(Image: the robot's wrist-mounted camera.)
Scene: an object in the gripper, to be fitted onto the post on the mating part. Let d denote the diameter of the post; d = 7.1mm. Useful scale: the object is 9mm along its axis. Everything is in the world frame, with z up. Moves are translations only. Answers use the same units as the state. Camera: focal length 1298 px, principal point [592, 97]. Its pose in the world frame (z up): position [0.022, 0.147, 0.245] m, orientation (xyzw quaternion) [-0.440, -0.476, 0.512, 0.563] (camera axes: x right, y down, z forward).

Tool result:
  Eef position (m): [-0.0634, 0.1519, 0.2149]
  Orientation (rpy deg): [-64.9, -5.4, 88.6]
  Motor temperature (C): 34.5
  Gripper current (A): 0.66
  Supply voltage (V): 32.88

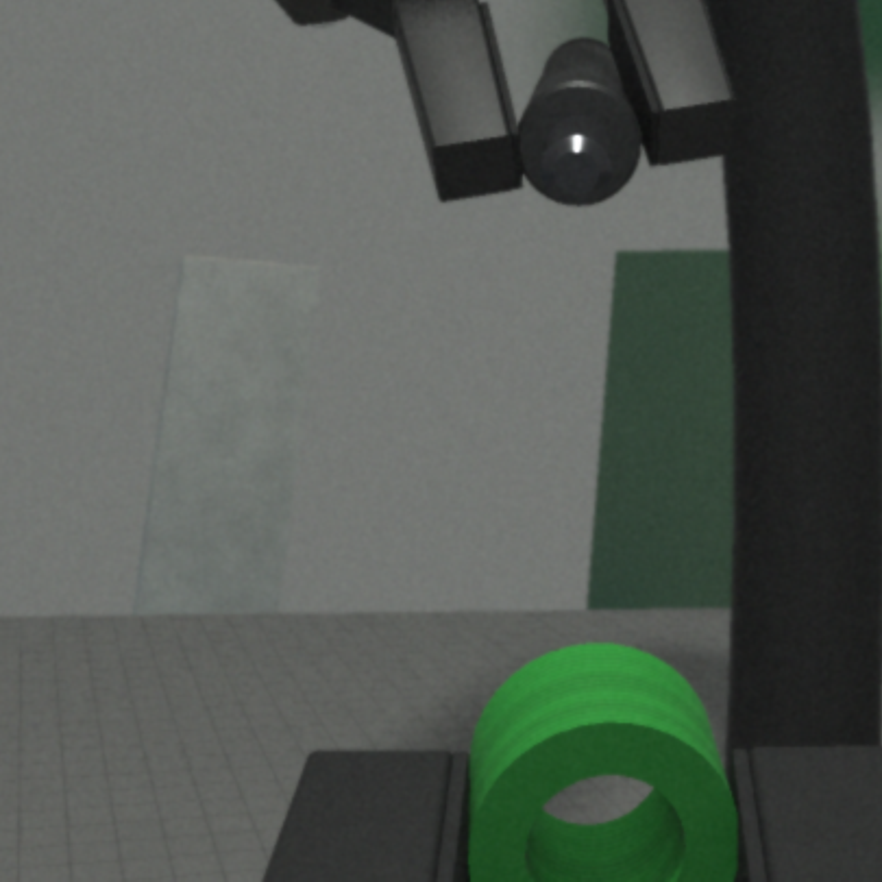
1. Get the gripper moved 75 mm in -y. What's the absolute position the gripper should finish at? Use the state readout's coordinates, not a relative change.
[-0.0634, 0.0769, 0.2149]
